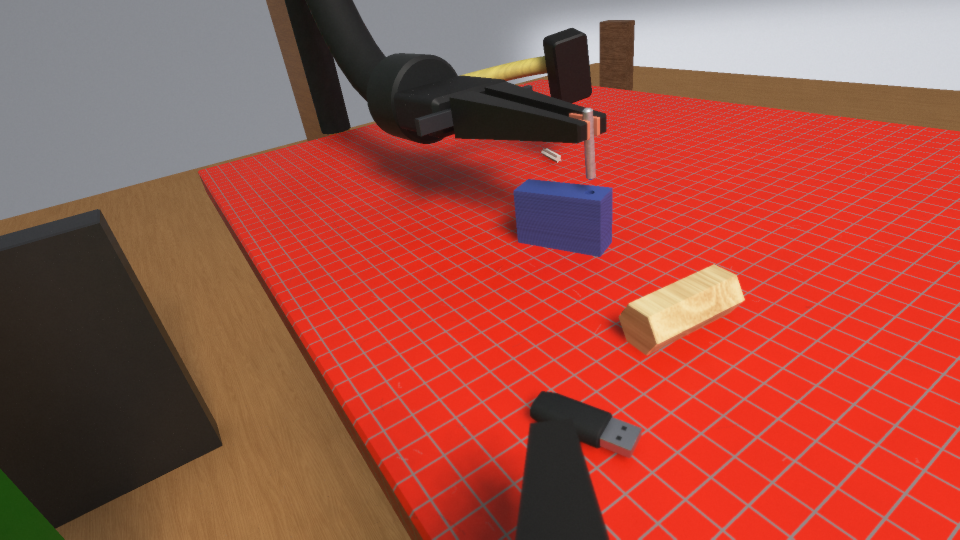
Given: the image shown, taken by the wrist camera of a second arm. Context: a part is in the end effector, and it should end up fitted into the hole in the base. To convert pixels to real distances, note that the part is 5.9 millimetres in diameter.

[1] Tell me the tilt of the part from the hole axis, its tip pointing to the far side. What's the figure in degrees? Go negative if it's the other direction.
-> 3
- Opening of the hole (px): (589, 192)
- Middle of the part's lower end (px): (590, 178)
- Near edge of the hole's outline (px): (589, 194)
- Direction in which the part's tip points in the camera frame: [0.16, 0.83, 0.53]
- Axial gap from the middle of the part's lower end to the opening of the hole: 9 mm
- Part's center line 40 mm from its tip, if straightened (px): (590, 111)
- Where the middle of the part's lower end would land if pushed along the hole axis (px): (591, 191)
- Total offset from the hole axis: 1 mm
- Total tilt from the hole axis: 3°
